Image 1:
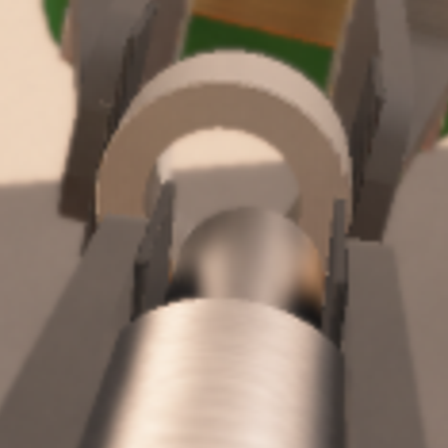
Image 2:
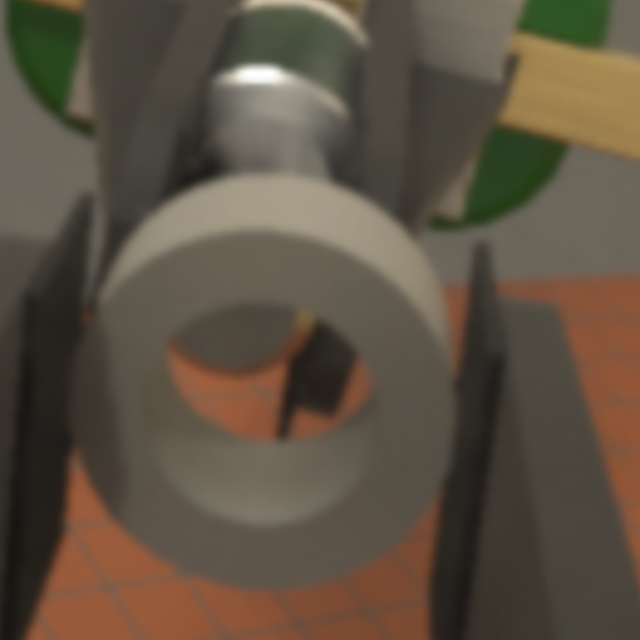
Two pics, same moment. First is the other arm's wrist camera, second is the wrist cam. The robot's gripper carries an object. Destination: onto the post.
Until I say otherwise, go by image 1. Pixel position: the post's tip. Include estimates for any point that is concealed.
(249, 271)

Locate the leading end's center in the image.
(221, 204)

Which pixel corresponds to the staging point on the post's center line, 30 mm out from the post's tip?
(266, 163)

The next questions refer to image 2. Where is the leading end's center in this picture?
(273, 341)

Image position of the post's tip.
(229, 304)

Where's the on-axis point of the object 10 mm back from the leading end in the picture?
(261, 405)

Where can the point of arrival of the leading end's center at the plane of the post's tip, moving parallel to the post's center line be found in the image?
(282, 288)

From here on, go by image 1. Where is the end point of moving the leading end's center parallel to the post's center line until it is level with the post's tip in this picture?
(212, 243)

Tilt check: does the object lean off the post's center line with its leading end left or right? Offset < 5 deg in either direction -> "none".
none

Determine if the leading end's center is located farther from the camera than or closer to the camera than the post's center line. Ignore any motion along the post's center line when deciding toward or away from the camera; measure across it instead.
Closer

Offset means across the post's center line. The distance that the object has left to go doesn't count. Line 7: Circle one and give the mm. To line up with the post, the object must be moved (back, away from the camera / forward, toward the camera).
Back, away from the camera, 2 mm
